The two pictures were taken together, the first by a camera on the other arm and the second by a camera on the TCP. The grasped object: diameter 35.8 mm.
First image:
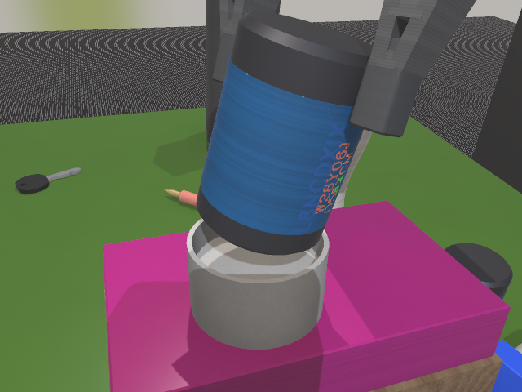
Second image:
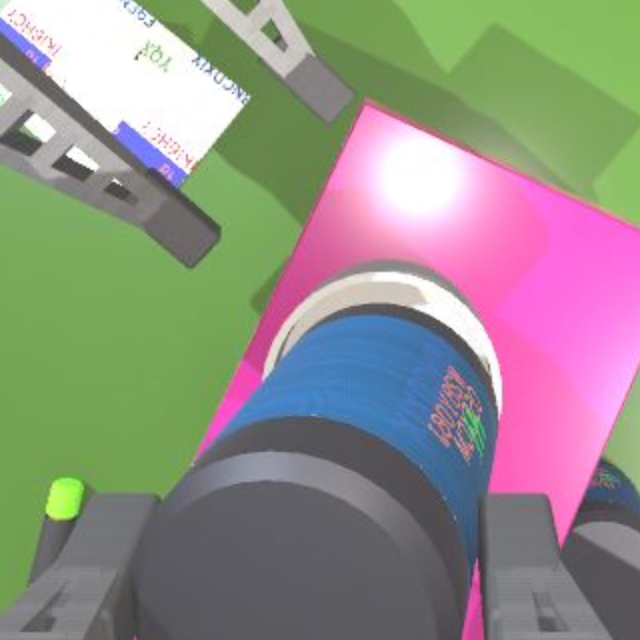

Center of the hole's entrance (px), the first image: (257, 238)
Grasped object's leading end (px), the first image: (258, 219)
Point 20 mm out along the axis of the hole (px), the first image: (259, 174)
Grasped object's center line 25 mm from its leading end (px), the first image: (283, 138)
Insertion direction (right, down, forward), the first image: [-0.02, 0.88, 0.48]
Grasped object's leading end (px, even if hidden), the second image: (387, 408)
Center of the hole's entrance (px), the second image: (381, 393)
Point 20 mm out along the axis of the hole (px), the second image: (375, 428)
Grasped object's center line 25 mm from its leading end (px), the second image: (348, 491)
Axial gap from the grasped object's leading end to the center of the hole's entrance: 5 mm
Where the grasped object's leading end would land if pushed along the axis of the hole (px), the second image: (388, 400)
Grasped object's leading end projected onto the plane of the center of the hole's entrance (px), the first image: (257, 235)
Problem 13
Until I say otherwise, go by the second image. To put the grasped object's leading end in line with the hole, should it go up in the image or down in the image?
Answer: Up
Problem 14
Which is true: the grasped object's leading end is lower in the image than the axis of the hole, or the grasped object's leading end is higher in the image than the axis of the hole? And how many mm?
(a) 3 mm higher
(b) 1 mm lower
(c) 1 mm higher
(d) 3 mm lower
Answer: b
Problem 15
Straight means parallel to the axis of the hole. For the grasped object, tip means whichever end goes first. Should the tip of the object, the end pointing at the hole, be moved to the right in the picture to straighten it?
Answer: No
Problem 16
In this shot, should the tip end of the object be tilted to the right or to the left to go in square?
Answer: It should be tilted to the left.
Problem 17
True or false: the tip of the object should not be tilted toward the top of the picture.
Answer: True
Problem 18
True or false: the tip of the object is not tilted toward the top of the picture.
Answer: False
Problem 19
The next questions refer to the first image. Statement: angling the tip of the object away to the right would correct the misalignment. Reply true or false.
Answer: true
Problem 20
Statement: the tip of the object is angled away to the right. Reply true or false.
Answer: false
